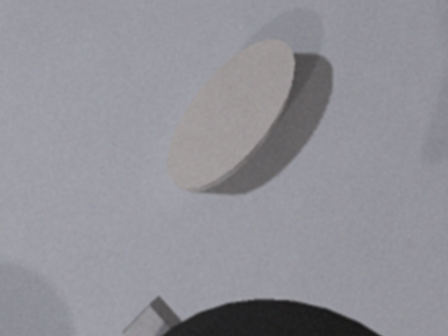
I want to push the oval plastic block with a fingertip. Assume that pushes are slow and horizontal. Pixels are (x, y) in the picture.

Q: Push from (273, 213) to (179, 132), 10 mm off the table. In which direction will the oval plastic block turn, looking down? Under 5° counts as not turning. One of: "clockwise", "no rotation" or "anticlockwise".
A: clockwise
